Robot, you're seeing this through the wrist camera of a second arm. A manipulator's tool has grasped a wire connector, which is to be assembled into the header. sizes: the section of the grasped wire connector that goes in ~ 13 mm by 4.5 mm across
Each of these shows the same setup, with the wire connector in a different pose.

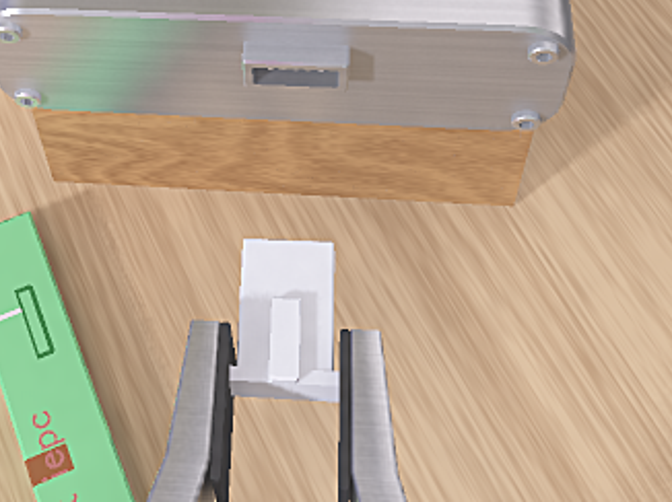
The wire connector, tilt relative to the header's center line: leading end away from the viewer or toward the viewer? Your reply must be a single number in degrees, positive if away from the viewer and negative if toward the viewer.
+5
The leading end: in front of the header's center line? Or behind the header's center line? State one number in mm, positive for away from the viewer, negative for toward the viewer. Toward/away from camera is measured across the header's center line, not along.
-1.6
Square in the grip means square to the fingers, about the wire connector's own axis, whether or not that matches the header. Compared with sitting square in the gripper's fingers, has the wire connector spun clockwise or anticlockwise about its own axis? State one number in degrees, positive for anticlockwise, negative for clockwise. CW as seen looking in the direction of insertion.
0
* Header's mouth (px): [295, 77]

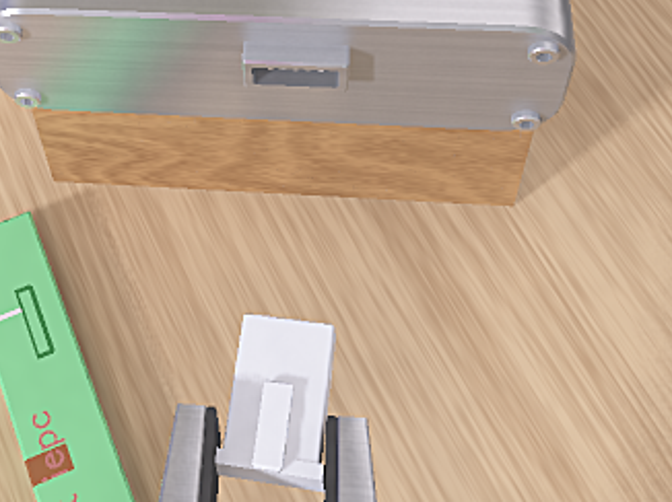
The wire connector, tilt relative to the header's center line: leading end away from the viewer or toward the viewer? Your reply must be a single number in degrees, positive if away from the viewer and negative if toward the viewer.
+1
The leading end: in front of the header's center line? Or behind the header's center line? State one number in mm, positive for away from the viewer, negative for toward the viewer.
+4.1
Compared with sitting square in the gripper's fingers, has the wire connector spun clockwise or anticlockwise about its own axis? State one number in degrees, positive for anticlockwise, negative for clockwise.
+4
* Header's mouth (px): [295, 77]

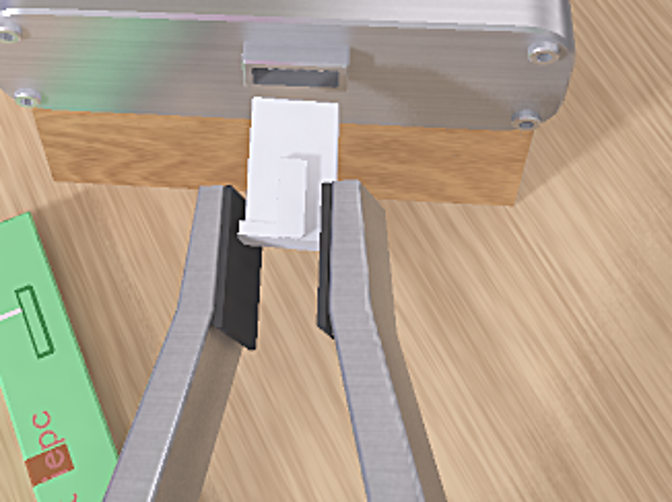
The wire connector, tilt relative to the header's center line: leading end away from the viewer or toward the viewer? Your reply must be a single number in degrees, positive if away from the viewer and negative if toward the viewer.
-8
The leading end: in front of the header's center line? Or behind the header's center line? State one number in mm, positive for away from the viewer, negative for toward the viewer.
-5.5
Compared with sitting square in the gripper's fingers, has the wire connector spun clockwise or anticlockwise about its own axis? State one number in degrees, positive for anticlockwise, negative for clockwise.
-21
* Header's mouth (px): [295, 77]

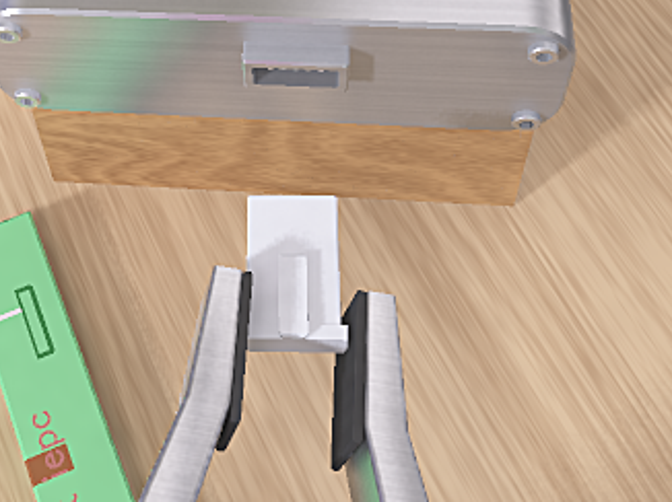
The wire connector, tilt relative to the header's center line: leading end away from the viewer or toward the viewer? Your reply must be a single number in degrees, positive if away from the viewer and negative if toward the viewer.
0
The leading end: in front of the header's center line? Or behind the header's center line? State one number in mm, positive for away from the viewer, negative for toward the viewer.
-2.4
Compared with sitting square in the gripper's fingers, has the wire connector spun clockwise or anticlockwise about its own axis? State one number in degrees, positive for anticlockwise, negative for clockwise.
+12
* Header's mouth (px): [295, 77]

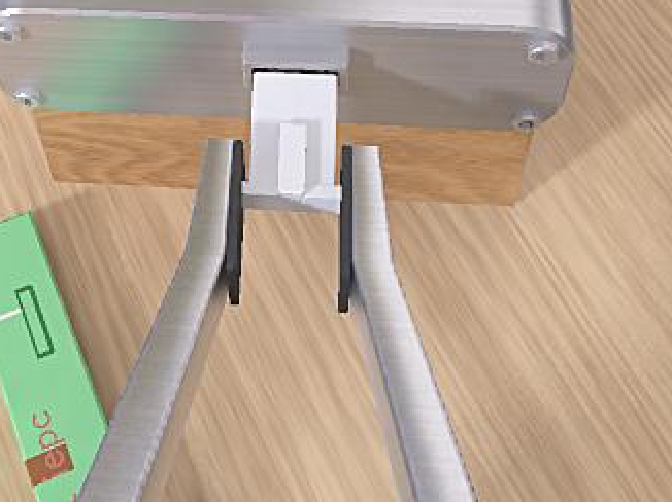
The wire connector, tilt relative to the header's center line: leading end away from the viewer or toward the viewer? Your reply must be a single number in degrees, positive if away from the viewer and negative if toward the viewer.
0
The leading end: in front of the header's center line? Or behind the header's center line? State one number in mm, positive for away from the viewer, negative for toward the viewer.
0.0
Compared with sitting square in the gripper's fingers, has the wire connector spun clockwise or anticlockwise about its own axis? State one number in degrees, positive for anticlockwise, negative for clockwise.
0
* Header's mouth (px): [295, 77]

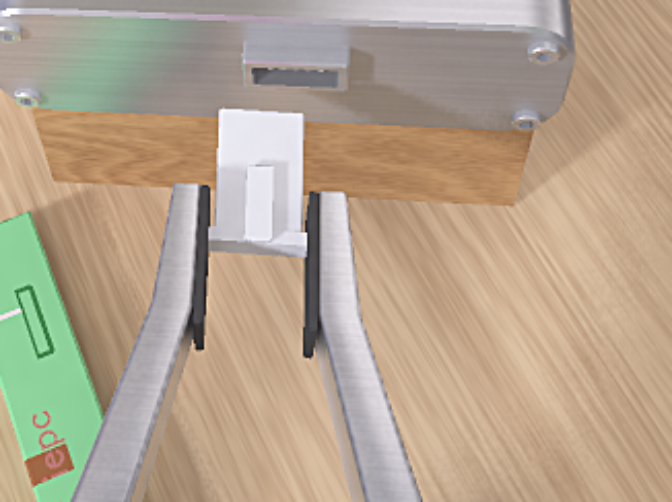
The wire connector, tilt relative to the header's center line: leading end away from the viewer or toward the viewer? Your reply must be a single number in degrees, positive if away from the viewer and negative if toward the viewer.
-4
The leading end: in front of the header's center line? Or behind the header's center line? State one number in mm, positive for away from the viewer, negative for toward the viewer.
+0.7
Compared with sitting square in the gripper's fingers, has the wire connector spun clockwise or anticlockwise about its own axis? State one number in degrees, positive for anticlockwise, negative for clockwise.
-1
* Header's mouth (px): [295, 77]

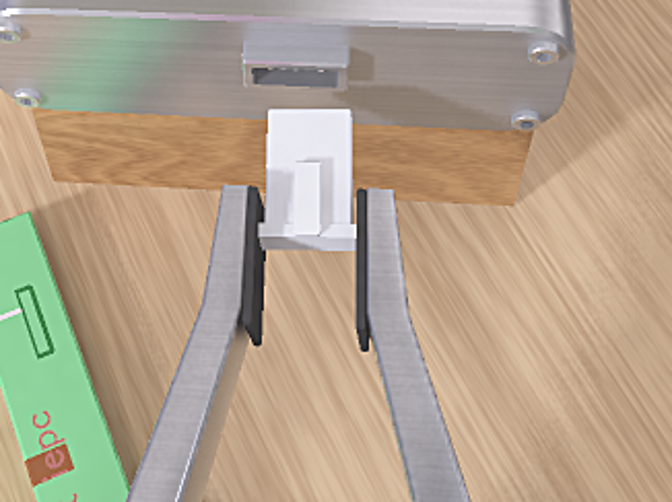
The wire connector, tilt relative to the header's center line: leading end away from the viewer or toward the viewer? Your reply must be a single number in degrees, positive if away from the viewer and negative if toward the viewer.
-2
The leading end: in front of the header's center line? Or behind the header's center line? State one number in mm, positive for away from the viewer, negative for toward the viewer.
+3.4
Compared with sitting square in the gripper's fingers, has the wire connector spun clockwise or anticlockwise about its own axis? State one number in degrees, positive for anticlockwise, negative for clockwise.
0
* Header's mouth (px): [295, 77]

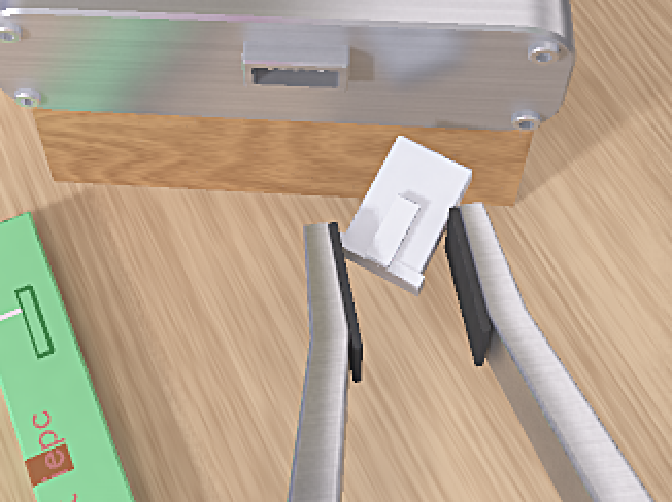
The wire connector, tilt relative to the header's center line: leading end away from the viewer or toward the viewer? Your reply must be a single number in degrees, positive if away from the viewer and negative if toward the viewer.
-6
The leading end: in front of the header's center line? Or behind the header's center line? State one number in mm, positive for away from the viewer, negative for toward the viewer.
+16.9
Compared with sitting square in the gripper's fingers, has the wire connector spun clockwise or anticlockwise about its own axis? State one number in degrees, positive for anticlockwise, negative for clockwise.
+3
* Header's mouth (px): [295, 77]
